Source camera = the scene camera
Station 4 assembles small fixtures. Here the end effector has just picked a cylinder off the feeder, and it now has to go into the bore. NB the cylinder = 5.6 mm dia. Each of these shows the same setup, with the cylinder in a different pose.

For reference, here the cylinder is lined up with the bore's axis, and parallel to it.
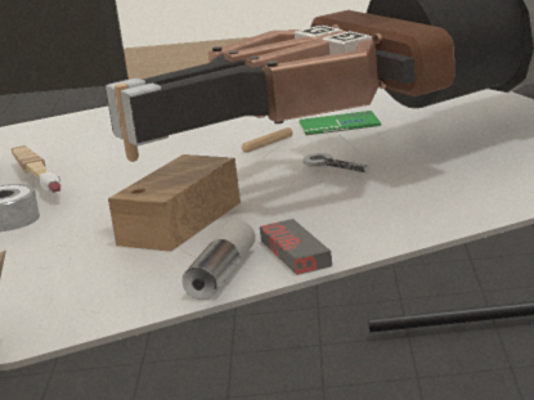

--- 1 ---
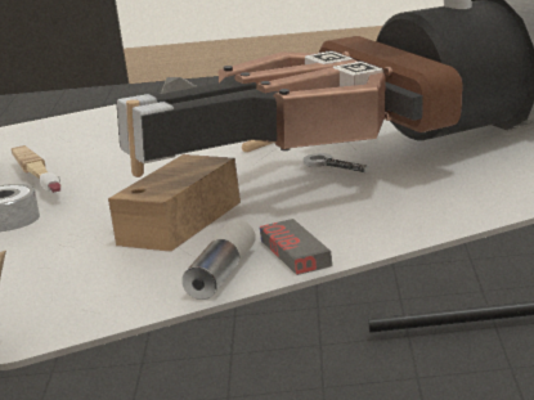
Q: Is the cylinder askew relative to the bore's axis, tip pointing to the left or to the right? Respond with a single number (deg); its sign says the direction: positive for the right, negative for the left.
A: -4.8
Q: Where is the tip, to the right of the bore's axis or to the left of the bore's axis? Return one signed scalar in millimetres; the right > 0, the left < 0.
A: 0.9
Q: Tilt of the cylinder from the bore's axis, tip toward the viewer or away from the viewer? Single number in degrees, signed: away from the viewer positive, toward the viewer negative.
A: 2.2
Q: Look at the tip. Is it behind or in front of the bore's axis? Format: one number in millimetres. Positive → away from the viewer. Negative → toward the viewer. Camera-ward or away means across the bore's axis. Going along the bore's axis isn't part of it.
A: -1.0
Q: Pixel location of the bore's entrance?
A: [138, 190]
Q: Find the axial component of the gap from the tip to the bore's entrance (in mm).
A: 6.6

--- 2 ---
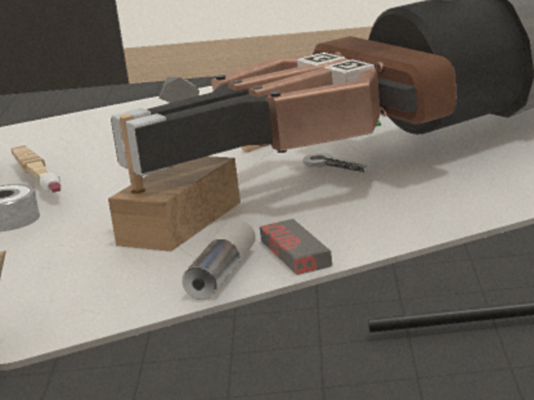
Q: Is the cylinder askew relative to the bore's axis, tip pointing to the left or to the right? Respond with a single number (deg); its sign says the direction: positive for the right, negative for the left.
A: 0.1
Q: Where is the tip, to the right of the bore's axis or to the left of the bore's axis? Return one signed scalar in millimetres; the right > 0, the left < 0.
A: 0.0
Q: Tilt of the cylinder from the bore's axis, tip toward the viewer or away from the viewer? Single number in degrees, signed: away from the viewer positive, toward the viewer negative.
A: 0.0
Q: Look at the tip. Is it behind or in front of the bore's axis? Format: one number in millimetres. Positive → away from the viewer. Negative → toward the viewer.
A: 0.0
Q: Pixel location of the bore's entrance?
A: [138, 190]
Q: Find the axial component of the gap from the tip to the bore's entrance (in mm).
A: 0.2

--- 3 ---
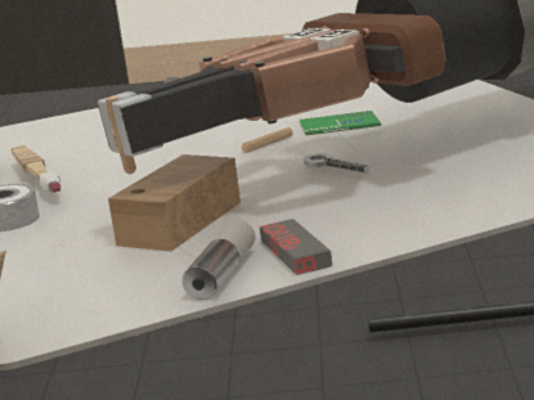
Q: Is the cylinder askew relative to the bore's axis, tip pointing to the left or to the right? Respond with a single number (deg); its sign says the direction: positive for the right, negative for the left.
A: 5.2
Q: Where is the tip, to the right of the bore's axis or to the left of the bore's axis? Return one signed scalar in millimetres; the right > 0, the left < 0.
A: -1.7
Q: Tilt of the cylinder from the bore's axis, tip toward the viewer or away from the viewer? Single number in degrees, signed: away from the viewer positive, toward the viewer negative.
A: -4.0
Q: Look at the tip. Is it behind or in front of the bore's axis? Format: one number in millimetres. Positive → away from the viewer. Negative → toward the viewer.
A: 1.0
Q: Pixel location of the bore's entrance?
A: [138, 190]
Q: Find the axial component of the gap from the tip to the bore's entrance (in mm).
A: 7.9

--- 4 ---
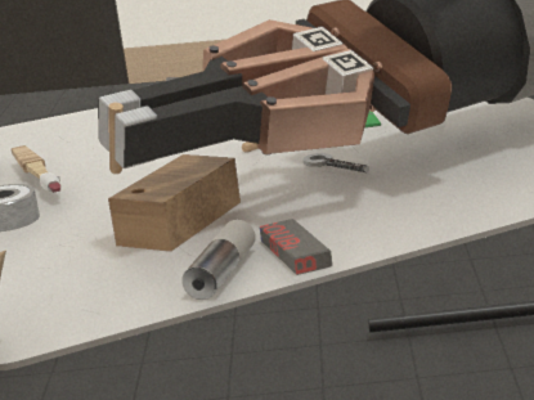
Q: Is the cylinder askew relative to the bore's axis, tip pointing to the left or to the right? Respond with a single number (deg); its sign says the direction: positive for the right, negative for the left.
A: -7.6
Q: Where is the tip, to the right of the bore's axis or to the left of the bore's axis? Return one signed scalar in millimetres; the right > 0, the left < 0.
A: -8.0
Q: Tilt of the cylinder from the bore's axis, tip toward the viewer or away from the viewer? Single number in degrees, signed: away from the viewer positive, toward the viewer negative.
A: 18.6
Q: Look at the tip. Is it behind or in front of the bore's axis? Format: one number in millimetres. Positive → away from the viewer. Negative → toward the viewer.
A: -4.5
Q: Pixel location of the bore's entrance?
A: [138, 190]
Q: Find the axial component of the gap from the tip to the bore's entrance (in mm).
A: 10.9

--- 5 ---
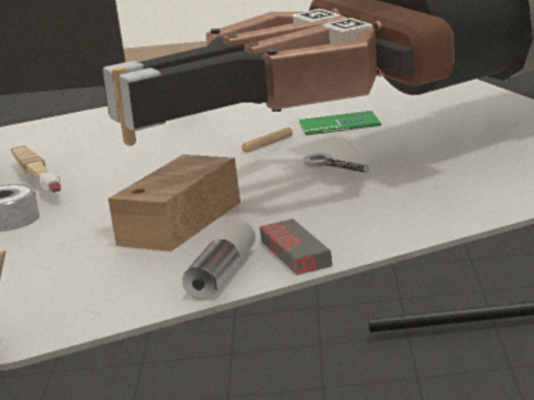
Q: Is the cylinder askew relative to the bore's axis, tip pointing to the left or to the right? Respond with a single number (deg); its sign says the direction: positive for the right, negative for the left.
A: 0.1
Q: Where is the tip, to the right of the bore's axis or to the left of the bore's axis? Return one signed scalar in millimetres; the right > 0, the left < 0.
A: 0.0
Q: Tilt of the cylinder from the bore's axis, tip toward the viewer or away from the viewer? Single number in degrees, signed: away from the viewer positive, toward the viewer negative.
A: -0.3
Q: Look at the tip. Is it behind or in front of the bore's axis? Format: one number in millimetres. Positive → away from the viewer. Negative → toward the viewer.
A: 0.0
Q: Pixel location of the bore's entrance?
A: [138, 190]
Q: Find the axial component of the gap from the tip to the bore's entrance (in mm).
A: 20.6

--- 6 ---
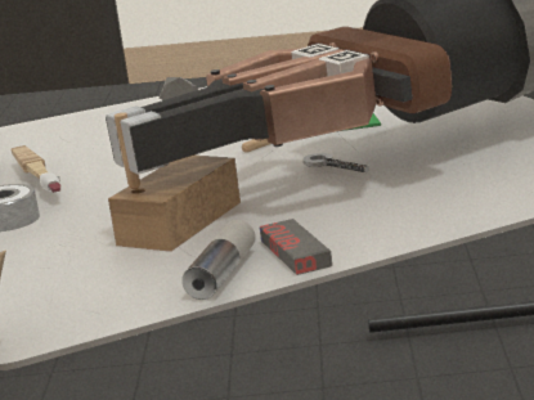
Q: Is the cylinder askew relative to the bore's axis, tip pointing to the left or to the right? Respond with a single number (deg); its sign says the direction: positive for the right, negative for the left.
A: 1.9
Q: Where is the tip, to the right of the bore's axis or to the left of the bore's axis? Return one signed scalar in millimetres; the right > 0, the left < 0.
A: -1.1
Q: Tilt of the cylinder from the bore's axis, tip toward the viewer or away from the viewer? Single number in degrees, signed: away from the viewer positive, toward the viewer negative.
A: 0.5
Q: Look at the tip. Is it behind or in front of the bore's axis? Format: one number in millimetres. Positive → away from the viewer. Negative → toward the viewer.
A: 1.1
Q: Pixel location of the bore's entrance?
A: [138, 190]
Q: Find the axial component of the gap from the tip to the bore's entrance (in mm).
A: 0.8

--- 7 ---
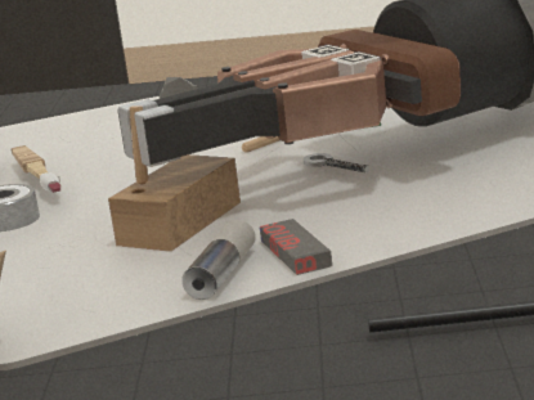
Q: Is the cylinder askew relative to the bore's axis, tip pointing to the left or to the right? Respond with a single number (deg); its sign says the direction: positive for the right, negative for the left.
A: -4.2
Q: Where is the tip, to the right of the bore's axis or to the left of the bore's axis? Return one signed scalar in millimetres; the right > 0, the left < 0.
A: 2.2
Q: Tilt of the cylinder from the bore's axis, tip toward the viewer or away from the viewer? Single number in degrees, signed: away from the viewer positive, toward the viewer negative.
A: -9.0
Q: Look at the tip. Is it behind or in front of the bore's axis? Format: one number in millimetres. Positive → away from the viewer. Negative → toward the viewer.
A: 1.7
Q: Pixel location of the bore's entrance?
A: [138, 190]
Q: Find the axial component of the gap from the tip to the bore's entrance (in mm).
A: 2.2
